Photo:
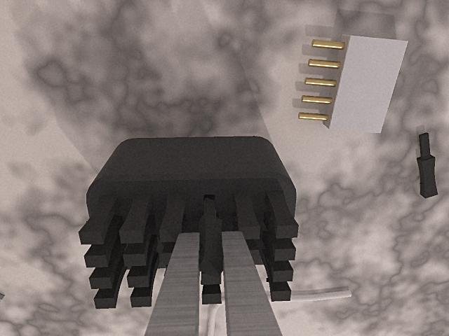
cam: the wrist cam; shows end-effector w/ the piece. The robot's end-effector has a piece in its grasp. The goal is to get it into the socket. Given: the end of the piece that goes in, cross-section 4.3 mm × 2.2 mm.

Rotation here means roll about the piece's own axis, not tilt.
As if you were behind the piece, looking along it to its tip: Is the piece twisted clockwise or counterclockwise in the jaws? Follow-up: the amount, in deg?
Clockwise, 28.2°
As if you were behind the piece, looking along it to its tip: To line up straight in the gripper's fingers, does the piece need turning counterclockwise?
Yes
